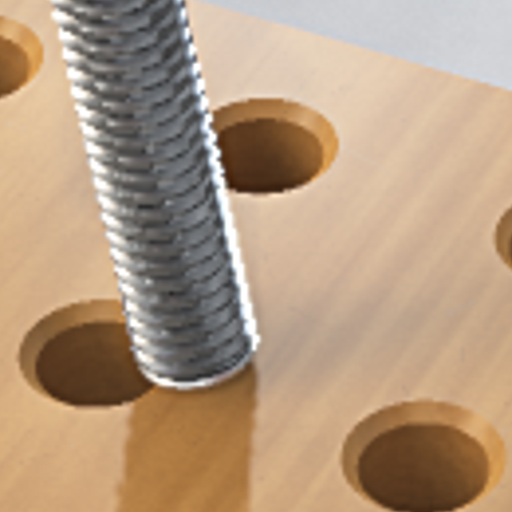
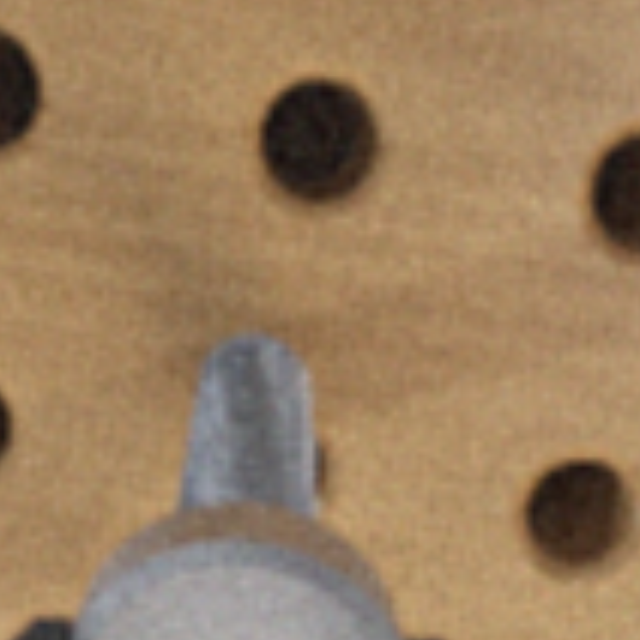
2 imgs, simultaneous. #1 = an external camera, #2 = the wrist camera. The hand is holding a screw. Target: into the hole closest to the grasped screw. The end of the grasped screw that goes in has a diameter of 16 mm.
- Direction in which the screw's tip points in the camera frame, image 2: [0.00, -0.45, 0.90]
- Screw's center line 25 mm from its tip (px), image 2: (250,446)
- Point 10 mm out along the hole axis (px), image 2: (271,488)
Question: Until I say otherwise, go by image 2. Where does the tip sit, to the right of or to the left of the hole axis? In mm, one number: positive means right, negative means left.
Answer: -2.4
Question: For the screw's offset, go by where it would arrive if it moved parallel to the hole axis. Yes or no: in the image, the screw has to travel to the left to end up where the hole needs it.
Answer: No
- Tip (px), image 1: (197,353)
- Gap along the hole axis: 1.1 mm
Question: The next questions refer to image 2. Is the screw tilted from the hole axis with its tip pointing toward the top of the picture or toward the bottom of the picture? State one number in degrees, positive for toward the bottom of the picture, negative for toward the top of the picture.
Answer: -7
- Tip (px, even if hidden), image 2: (254,387)
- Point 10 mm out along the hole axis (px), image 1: (93,294)
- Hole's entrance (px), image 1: (99,353)
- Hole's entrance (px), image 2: (271,472)
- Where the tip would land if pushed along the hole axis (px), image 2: (254,385)
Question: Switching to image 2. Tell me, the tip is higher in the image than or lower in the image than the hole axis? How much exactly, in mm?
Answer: 12.6 mm higher
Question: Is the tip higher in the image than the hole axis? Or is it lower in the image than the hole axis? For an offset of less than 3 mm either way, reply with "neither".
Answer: Higher
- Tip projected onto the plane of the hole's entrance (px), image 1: (197,359)
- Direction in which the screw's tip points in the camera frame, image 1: [0.12, 0.73, 0.67]
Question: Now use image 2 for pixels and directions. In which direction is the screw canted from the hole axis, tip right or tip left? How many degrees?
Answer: 1° right
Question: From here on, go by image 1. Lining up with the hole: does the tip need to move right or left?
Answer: Left
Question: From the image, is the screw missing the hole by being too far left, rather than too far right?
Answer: No
